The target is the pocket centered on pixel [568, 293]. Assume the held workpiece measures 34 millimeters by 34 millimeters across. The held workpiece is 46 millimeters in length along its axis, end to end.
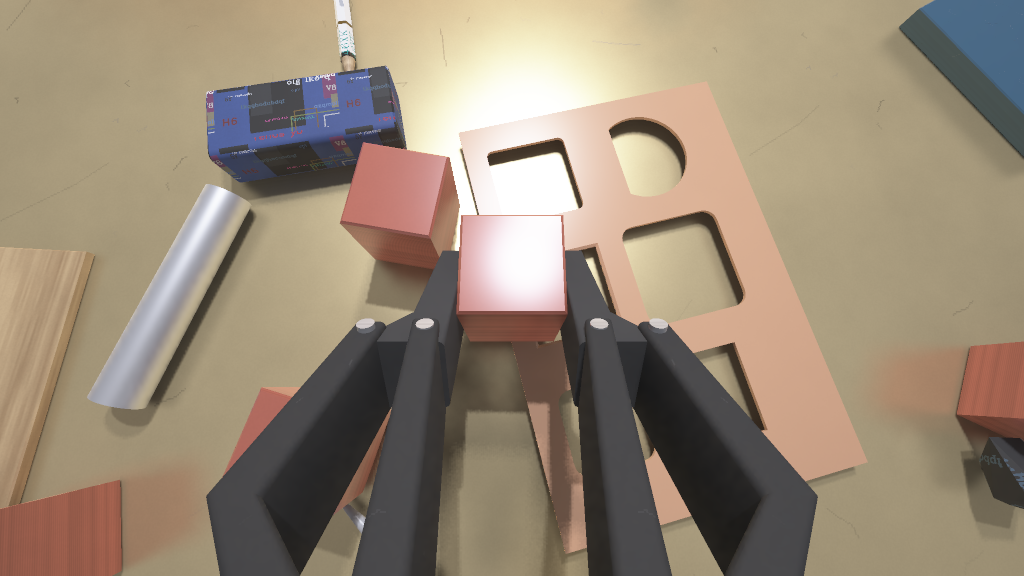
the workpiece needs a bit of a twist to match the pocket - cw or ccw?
ccw

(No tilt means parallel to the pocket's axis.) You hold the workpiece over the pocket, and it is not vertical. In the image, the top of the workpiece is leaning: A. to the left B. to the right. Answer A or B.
A

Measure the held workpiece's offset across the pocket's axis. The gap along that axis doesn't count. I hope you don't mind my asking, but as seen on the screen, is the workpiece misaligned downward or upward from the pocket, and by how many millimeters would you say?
Downward, 5.8 mm

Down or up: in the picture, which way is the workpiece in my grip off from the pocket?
down

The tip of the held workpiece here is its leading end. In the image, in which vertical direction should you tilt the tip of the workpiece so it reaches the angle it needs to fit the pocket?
Up

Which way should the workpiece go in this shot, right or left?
It should go right.

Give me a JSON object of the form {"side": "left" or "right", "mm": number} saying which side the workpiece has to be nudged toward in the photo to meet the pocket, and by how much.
{"side": "right", "mm": 25.6}
